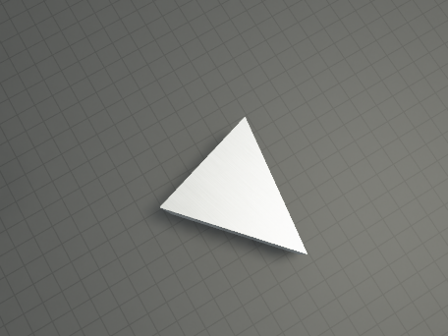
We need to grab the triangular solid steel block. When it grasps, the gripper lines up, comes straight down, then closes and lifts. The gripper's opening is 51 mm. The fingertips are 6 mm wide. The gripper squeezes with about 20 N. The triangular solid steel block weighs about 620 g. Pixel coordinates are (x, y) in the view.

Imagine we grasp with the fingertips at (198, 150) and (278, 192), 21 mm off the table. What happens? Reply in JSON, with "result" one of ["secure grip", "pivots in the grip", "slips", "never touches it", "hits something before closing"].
{"result": "hits something before closing"}
